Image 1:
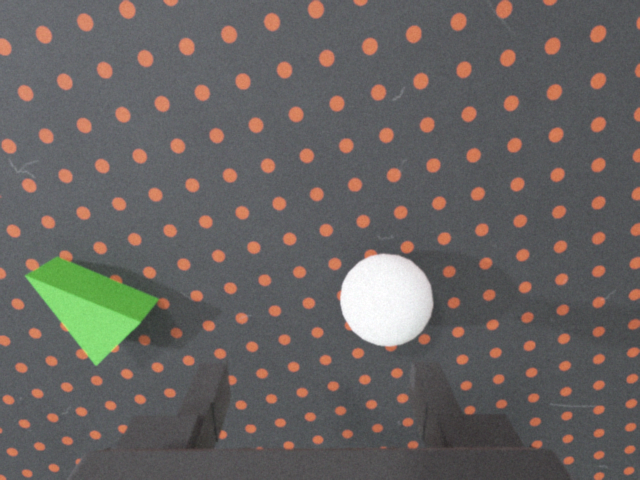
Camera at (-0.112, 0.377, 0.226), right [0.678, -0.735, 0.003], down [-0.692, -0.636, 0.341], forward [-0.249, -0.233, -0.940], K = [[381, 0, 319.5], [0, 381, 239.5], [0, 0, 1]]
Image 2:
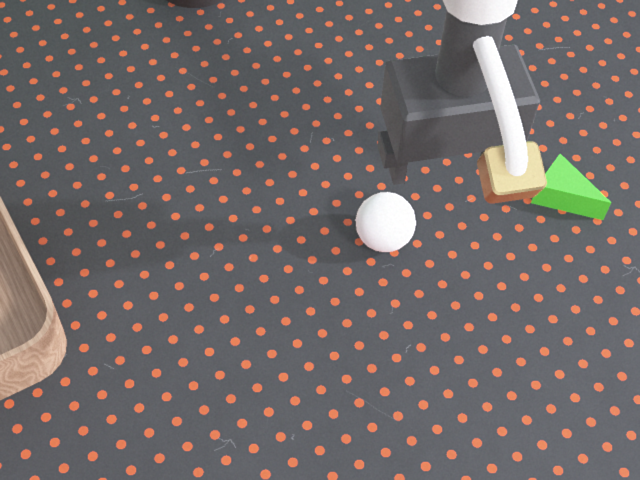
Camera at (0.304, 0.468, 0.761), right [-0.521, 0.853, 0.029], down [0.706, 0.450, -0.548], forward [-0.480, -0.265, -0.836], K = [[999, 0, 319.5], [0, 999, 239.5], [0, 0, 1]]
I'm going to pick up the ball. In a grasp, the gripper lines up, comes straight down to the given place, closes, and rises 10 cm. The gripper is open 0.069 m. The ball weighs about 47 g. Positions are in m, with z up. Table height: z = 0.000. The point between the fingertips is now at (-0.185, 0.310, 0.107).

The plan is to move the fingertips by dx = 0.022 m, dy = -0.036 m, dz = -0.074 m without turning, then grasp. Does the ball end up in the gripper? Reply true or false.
true

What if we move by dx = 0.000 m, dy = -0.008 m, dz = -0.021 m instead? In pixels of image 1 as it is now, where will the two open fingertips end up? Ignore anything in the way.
(254, 356) and (411, 355)

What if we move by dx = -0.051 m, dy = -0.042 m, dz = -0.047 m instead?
(251, 417) and (374, 416)

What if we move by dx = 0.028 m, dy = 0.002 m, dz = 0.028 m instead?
(263, 381) and (497, 380)

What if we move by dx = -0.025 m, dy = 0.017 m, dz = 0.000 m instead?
(154, 393) and (332, 393)
